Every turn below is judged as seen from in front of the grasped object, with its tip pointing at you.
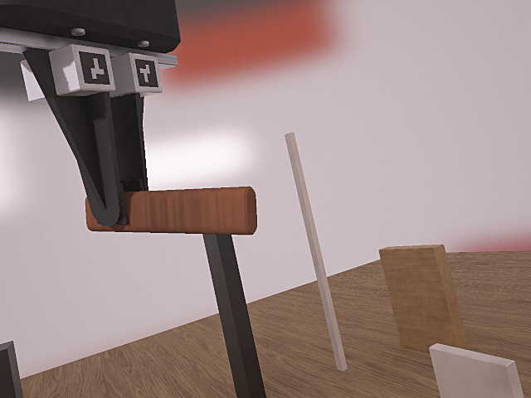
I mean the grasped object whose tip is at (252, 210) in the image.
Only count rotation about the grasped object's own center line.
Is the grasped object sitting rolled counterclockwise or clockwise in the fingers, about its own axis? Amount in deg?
clockwise, 9°
